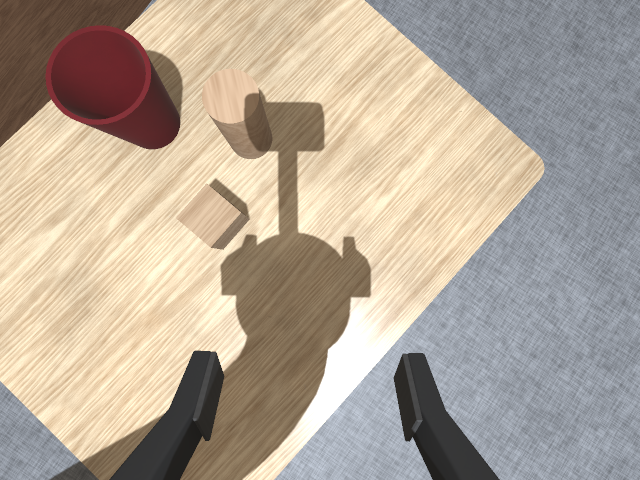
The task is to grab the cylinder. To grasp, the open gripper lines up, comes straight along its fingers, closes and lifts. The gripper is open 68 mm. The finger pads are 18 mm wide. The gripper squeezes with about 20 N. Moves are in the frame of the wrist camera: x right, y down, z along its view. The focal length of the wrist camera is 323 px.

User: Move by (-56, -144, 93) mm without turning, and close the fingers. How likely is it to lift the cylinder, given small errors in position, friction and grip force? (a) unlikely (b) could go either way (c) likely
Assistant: c

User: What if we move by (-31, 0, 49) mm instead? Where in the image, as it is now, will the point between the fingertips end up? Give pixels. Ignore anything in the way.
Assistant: (254, 329)

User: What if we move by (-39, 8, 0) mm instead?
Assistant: (207, 385)
